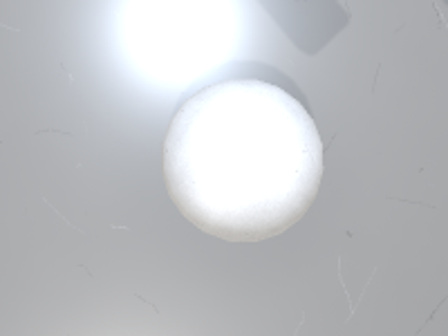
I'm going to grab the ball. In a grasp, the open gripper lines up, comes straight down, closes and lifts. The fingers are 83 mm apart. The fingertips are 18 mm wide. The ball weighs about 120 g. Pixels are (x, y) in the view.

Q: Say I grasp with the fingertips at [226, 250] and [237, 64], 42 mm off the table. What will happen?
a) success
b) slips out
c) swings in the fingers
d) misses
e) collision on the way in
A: a
